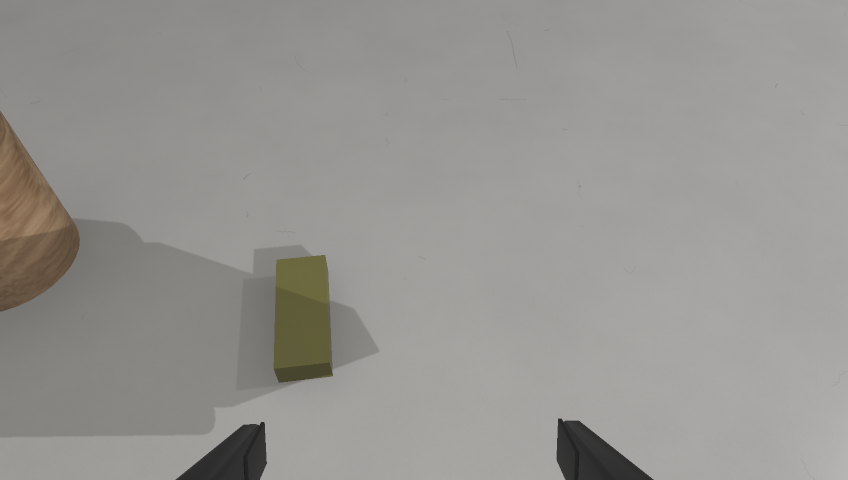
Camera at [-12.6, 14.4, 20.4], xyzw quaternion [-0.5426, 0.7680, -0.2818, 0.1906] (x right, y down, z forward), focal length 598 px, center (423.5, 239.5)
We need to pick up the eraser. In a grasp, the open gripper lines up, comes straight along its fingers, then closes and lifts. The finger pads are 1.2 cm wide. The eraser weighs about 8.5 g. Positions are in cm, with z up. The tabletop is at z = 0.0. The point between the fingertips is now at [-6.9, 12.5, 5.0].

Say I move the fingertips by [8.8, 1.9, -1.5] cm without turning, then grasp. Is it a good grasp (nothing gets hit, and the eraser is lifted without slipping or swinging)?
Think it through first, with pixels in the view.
Open fingertips: [178, 247] and [389, 246]
Their height above the table: 3.5 cm
Way in: clear.
Between the pads: nothing. They close 2.6 cm to the side of it.
Answer: No

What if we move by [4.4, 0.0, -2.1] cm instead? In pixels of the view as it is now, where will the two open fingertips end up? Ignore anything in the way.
[254, 342] and [482, 340]
